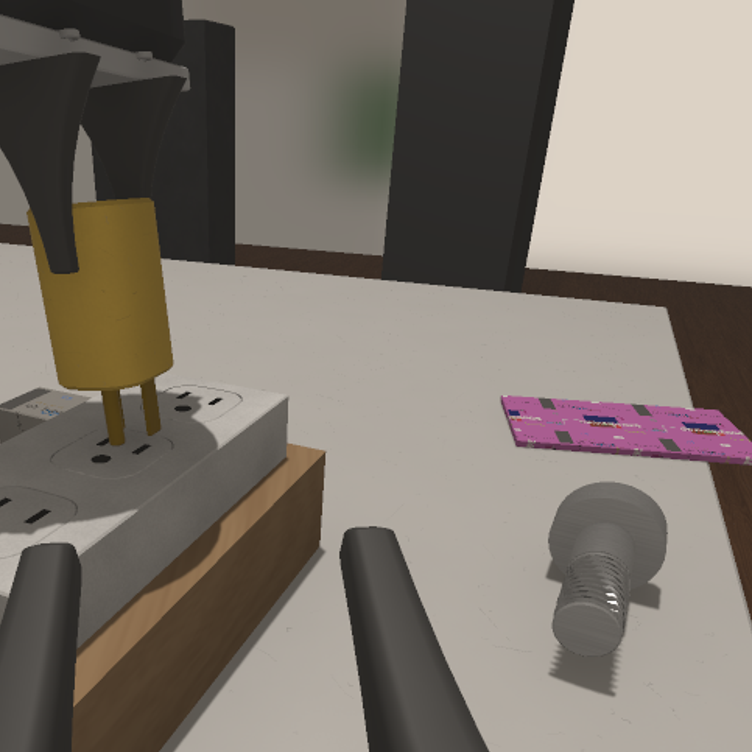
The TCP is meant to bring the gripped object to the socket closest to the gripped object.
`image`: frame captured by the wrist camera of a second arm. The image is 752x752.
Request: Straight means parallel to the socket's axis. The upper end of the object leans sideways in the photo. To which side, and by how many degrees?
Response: Left, 4°
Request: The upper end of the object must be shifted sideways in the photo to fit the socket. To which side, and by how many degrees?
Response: Right, 4°
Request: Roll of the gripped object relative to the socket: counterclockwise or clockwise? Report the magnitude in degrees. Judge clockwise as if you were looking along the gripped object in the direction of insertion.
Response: counterclockwise, 6°
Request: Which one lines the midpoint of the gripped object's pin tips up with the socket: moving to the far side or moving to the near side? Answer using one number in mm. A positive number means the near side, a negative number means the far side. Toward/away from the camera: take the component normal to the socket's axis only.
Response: 6.1
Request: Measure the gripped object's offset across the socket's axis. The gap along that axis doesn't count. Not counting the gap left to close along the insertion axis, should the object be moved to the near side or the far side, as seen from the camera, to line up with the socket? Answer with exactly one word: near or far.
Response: near
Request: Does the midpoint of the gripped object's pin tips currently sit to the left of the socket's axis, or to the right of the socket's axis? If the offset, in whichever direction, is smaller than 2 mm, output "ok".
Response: right
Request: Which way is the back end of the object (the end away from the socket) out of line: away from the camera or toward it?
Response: Away from the camera
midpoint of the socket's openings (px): (113, 451)
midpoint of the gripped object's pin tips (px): (127, 437)
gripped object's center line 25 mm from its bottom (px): (115, 355)
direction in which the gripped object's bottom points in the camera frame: [0.08, 0.92, 0.39]
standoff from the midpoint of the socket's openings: 1.4 mm
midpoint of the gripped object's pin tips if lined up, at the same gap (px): (113, 447)
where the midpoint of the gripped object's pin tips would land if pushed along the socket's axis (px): (128, 442)
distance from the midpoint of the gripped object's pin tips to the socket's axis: 7.6 mm
